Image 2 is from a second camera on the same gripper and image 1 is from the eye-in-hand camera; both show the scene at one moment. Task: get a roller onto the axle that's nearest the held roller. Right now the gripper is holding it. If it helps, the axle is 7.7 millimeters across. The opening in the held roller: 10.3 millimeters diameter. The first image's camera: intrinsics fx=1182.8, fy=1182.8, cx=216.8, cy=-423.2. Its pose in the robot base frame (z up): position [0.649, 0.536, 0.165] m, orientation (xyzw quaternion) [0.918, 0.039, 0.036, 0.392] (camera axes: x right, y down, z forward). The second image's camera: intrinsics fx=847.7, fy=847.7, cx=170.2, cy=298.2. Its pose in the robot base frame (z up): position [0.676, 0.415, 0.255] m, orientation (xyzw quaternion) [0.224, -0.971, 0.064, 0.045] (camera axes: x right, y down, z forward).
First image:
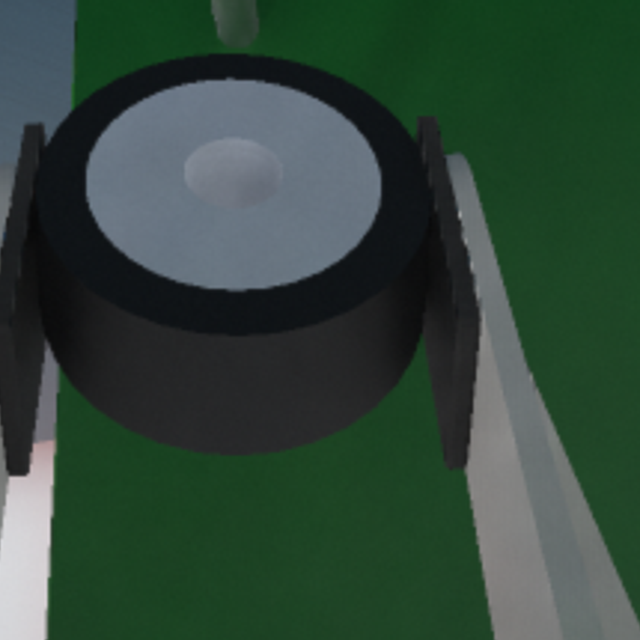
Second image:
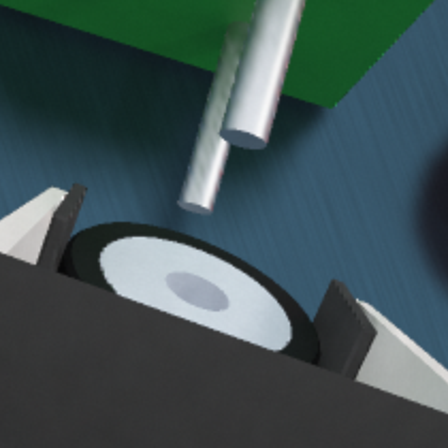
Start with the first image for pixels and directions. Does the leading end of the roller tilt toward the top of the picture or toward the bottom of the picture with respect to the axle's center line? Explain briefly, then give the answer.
Leading end at (231, 282)
10 mm back along its center line: (232, 201)
If it were straight, that would be at (225, 257)
The difference has a component of 60.3 px toward the top of the picture
At about 10.75 px/mm, that's 60.3 / 10.75 = 5.6 mm
Its tail end leans asin(5.6 / 10) = 34° that way, so its leading end points toward the bottom of the picture
Answer: down
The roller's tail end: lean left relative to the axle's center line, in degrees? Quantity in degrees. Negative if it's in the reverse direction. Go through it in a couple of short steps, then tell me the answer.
Leading end at (231, 282)
10 mm back along its center line: (232, 201)
If it were straight, that would be at (225, 257)
The difference has a component of 6.9 px right
At about 9.72 px/mm, that's 6.9 / 9.72 = 0.7 mm
Its tail end leans asin(0.7 / 10) = 4° that way, so its leading end points left
Answer: -4
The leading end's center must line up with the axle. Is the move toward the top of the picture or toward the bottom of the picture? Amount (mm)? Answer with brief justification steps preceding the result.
Leading end at (231, 282), axle at (236, 295)
Gap along the axis ≈ 25.7 mm
Pushed straight on, it lands at (245, 336)
Its miss has a component of 40.6 px toward the bottom of the picture
Scale that way ≈ 9.34 px/mm
Offset = 40.6 / 9.34 = 4.3 mm
Answer: up, 4.3 mm
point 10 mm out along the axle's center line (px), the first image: (230, 274)
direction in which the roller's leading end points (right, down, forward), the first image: [-0.01, 0.98, 0.21]
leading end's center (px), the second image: (197, 290)
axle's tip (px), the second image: (242, 139)
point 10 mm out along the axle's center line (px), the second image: (226, 199)
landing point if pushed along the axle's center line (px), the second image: (242, 129)
